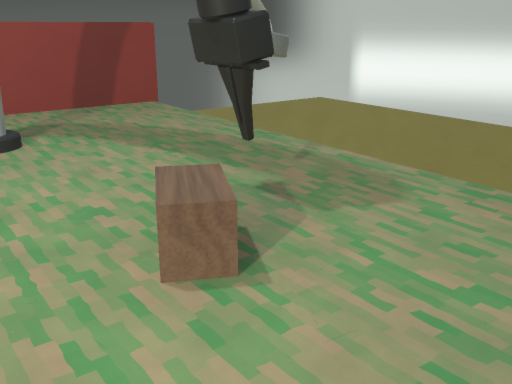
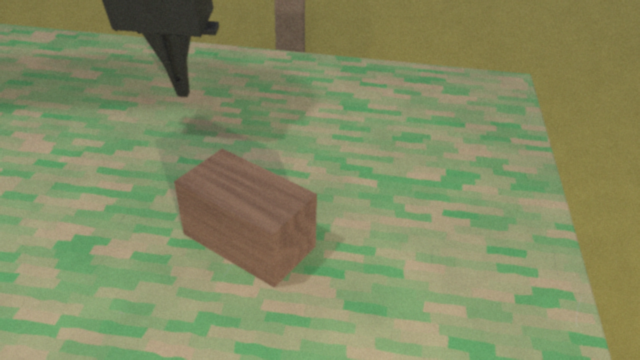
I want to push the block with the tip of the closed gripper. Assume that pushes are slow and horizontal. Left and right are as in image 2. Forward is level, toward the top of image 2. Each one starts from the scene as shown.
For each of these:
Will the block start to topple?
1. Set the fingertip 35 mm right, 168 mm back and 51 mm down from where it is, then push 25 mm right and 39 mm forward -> No
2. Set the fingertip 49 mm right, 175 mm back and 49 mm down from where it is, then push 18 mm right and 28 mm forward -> No
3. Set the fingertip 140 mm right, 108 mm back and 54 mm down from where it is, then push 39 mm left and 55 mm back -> No
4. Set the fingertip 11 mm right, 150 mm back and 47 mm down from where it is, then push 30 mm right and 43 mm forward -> No
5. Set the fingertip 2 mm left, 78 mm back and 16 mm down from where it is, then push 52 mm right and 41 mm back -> No
